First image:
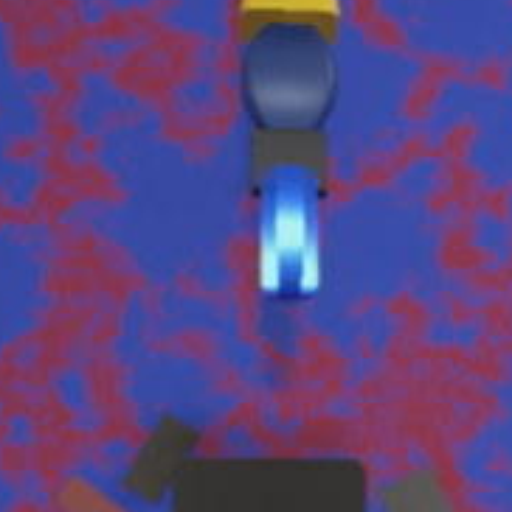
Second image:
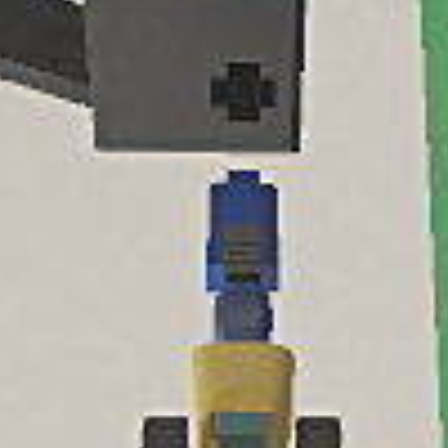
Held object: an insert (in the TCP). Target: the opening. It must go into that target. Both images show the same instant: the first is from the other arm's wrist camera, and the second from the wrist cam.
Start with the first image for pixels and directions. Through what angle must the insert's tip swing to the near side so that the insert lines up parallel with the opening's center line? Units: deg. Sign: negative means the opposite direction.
0
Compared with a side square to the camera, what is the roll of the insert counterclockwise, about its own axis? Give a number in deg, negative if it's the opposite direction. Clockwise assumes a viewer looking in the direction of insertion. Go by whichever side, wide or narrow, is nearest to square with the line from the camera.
1
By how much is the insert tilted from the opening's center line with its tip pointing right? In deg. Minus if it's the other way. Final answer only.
0
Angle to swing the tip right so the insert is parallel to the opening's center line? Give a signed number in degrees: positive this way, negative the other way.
0
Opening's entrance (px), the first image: [289, 458]
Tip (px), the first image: [289, 297]
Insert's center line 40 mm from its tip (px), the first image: [289, 42]
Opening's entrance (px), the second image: [243, 93]
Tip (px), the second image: [243, 193]
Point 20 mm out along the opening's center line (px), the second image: [243, 163]
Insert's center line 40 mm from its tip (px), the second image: [242, 385]
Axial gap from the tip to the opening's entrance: 28 mm
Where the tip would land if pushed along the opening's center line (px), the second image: [243, 93]
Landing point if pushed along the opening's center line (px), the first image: [289, 458]
